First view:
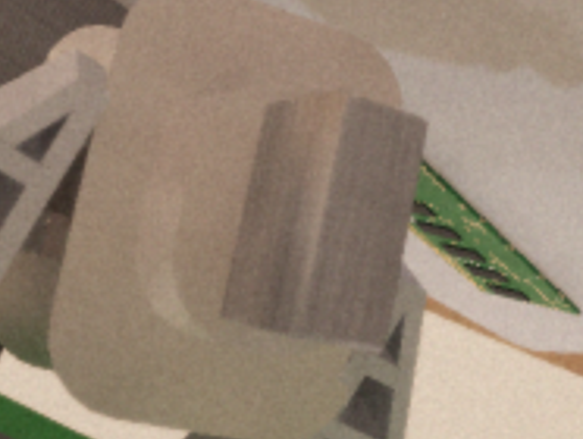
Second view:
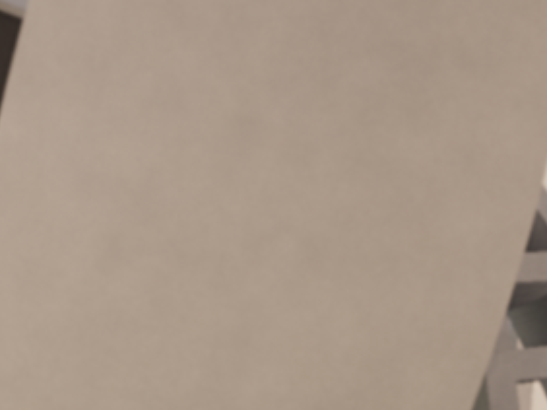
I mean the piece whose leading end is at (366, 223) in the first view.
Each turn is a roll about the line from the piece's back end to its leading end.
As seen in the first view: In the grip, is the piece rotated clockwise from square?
No

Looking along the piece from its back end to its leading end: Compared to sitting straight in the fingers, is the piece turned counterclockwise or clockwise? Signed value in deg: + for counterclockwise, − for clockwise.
-15

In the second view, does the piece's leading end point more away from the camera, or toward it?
Away
